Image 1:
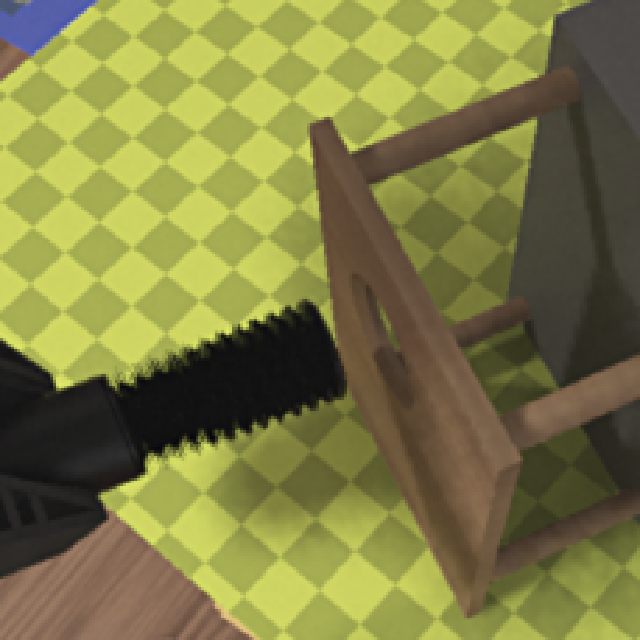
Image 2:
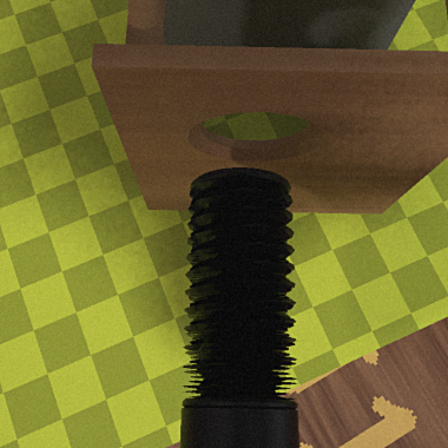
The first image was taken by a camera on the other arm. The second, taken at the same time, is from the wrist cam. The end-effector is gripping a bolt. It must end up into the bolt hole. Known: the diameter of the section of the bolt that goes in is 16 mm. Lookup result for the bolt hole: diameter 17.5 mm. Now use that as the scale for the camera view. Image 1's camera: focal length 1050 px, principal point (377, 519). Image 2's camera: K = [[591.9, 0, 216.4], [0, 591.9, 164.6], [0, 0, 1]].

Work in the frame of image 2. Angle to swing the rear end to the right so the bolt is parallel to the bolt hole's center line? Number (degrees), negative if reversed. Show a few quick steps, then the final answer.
Tip at (240, 185)
30 mm back along its center line: (239, 394)
If it were straight, that would be at (239, 394)
The difference has a component of 0.2 px to the right
At about 7.36 px/mm, that's 0.2 / 7.36 = 0.0 mm
Its rear end leans asin(0.0 / 30) = 0° that way
Final answer: 0
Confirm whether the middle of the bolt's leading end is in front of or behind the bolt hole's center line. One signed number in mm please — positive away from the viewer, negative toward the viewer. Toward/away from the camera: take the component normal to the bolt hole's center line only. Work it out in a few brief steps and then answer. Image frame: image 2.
Image 2: tip at (240, 185), bolt hole at (255, 139)
Image 1: tip at (326, 348), bolt hole at (381, 342)
Let g be the gap along the axis, d the offset away from image 2's camera, and s the offset to the right in image 2
s ≈ -2.3 mm
In image 2 it looks 7.1 mm out along the axis: 0.93 g + 0.36 d = 7.1
In image 1 it looks -2.3 mm across the axis (down is positive): 0.51 d + 0.86 s = -2.3
Solving: g = 7.9 mm, d = -0.6 mm
Final answer: -0.6
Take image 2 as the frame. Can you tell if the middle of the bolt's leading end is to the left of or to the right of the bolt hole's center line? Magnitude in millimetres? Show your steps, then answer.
Tip at (240, 185), bolt hole at (255, 139)
Gap along the axis ≈ 7.8 mm
Pushed straight in, it lands at (240, 138)
Its miss has a component of 14.6 px to the left
Scale that way ≈ 6.32 px/mm
Offset = 14.6 / 6.32 = 2.3 mm
Final answer: 2.3 mm left
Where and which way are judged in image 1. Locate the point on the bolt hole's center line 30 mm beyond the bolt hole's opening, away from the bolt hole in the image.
(192, 423)
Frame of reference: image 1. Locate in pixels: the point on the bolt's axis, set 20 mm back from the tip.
(197, 397)
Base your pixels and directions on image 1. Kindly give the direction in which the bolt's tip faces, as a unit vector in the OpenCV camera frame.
[0.91, -0.38, 0.19]
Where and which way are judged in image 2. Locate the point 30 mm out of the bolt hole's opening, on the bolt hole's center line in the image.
(256, 335)
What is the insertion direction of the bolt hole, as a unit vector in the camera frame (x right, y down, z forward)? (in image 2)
[0.02, -0.95, 0.32]
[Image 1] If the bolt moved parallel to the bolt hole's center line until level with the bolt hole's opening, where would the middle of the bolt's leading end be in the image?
(374, 328)
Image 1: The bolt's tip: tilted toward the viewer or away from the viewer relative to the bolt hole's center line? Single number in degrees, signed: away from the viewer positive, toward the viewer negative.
4
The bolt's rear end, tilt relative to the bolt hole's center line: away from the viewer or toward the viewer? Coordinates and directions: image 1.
toward
